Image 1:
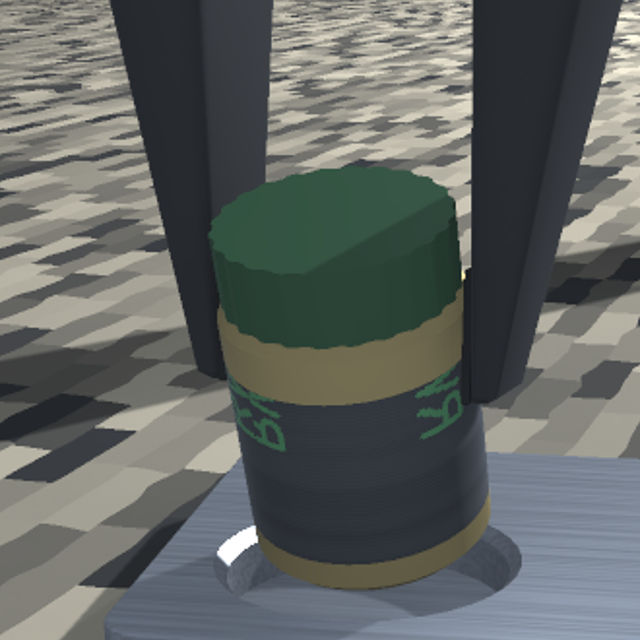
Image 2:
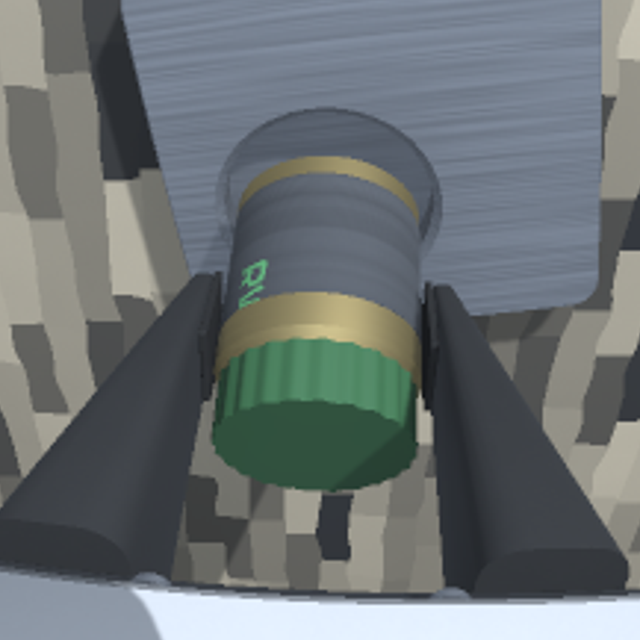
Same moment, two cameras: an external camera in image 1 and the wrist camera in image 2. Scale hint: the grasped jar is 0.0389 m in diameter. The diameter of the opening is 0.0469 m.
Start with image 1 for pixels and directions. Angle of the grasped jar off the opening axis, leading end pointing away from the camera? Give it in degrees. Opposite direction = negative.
14

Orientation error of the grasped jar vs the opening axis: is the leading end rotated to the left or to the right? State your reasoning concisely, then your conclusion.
Leading end at x=374, y=525
50 mm back along its center line: x=337, y=255
If it were straight, that would be at x=371, y=227
The difference has a component of 33.3 px to the left
At about 6.51 px/mm, that's 33.3 / 6.51 = 5.1 mm
Its back end leans asin(5.1 / 50) = 6° that way, so its leading end points to the right
Final answer: Right

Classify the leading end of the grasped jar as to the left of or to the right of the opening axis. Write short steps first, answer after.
Leading end at x=374, y=525, opening at x=368, y=558
Gap along the axis ≈ 4.8 mm
Pushed straight in, it lands at x=375, y=552
Its miss has a component of 6.9 px to the right
Scale that way ≈ 6.04 px/mm
Offset = 6.9 / 6.04 = 1.1 mm
Final answer: Right

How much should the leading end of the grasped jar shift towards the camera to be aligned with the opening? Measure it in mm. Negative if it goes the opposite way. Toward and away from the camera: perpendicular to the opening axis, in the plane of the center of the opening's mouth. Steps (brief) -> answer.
Image 1: leading end at x=374, y=525, opening at x=368, y=558
Image 2: leading end at x=328, y=213, opening at x=328, y=211
Let g be the gap along the axis, d the offset away from image 1's camera, and s the offset to the right in image 1
s ≈ 1.1 mm
In image 1 it looks 5.3 mm out along the axis: 0.93 g + 0.37 d = 5.3
In image 2 it looks 0.5 mm out along the axis: 0.54 g - 0.77 d - 0.33 s = 0.5
Solving: g = 4.8 mm, d = 2.2 mm
Final answer: 2.2
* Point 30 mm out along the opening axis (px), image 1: x=366, y=383
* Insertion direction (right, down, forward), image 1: [0.00, 0.96, 0.29]
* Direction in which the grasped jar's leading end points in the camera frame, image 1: [0.08, 0.85, 0.52]
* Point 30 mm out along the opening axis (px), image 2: x=322, y=294
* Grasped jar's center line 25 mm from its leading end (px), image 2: x=322, y=307
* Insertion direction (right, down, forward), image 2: [-0.02, -0.52, 0.85]
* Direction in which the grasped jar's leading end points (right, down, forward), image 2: [0.00, -0.73, 0.68]
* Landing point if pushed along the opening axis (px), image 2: x=329, y=201

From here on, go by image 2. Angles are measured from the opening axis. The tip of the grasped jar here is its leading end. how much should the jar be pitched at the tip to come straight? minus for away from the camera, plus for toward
-16°

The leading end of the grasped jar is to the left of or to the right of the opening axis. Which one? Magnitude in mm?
0.2 mm right
